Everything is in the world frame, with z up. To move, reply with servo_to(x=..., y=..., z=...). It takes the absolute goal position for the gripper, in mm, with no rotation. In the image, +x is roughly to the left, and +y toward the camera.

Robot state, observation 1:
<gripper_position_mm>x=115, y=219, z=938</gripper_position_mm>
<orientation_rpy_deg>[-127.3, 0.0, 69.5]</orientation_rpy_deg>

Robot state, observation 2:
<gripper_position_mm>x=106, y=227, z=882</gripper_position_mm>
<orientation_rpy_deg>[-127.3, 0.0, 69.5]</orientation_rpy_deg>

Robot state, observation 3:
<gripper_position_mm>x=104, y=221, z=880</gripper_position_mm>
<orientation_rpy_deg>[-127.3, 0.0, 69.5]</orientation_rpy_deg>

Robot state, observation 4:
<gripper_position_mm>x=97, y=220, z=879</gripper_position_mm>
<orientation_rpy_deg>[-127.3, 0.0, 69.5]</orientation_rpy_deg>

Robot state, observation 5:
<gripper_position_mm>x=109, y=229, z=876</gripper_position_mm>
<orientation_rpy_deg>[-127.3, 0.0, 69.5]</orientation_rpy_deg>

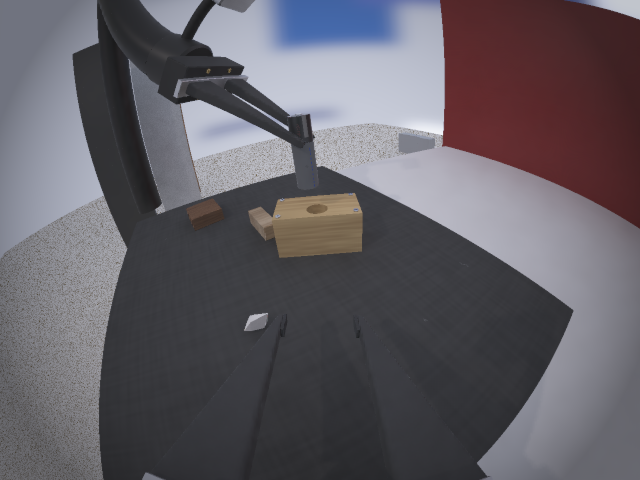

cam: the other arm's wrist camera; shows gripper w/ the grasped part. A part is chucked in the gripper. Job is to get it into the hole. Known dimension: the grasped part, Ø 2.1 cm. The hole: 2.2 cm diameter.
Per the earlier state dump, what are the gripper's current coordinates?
x=109, y=229, z=876
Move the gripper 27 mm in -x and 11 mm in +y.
servo_to(x=82, y=240, z=876)
